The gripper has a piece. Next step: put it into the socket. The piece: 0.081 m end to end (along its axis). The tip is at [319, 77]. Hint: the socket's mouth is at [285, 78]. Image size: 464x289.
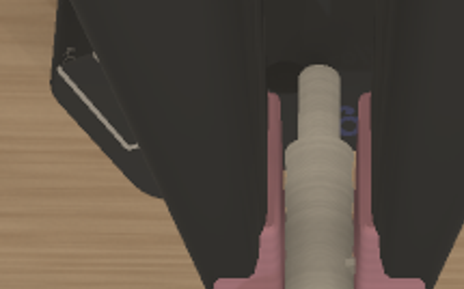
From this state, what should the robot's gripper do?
Tilt the piece's tail end 4° nearer to the camera, pivoting on its tip. Shift the piece 4.2 mm to the left and 2.2 mm further from the camera. Then guide it straight in.

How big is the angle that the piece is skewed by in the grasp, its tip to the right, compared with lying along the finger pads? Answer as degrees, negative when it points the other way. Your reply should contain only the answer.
0

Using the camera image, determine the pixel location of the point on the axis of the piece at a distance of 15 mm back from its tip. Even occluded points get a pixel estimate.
[319, 183]

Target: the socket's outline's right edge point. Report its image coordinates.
[309, 78]

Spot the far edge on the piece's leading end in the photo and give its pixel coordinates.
[318, 91]

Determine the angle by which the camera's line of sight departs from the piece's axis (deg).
52

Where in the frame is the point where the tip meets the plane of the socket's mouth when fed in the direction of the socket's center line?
[319, 66]

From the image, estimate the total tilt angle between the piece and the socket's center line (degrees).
4
